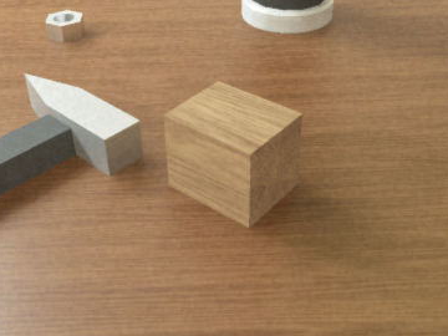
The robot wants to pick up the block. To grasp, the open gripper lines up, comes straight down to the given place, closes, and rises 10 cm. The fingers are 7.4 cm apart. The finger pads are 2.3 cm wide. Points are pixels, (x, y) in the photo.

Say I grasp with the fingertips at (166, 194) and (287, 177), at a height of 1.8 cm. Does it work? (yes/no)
no
